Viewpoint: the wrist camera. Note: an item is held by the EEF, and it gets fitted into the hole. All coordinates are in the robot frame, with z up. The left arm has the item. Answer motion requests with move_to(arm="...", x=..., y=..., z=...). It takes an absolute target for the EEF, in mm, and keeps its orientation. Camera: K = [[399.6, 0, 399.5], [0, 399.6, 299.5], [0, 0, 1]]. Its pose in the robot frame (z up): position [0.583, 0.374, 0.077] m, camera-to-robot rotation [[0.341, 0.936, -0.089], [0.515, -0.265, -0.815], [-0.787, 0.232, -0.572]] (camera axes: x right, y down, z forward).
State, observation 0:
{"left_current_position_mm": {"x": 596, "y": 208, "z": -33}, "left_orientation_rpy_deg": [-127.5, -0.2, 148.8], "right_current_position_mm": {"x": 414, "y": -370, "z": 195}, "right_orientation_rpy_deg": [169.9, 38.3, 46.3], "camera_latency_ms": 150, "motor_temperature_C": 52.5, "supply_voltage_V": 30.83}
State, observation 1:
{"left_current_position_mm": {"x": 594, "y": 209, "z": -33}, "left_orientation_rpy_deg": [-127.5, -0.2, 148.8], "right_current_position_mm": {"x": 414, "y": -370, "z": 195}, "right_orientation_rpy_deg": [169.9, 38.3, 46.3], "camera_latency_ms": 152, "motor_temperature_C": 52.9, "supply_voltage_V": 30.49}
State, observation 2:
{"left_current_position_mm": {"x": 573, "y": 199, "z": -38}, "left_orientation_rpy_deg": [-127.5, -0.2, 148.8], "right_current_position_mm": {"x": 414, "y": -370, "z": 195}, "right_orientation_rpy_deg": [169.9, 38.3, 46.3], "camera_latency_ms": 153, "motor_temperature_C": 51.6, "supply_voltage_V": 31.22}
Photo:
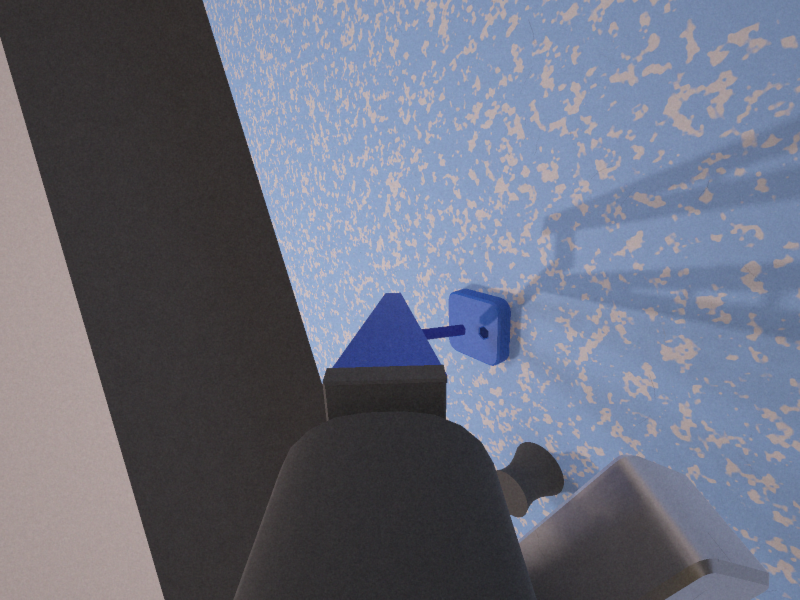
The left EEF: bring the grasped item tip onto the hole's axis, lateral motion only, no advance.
move_to(arm="left", x=579, y=204, z=-38)

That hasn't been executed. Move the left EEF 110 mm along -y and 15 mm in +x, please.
move_to(arm="left", x=588, y=89, z=-38)
